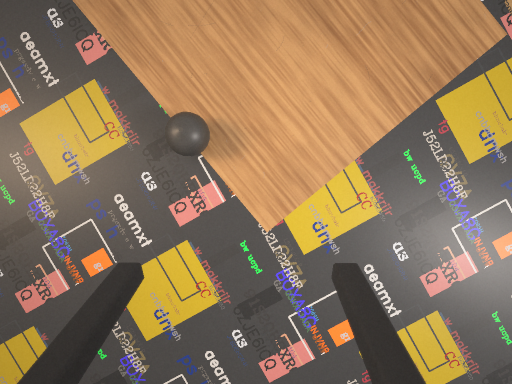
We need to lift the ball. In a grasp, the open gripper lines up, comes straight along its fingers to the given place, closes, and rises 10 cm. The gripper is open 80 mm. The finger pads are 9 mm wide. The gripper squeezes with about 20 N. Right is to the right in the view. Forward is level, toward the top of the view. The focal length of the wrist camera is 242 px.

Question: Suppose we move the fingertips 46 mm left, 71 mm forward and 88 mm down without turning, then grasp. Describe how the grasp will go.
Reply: It's held firmly, and lifts cleanly.
